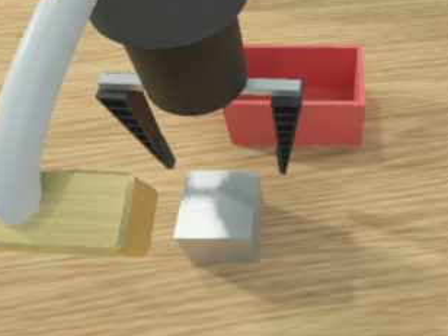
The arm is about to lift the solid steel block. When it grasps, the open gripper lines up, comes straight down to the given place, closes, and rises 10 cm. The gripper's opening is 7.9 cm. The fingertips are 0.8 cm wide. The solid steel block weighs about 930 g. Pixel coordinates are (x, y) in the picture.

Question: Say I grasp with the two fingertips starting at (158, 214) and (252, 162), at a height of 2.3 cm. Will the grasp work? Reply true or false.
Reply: false
